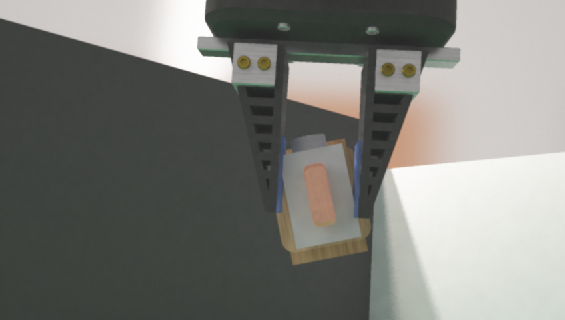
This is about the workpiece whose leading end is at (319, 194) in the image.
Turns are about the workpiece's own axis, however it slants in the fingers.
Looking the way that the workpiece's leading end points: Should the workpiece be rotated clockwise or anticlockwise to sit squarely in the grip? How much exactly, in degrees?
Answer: 15° anticlockwise
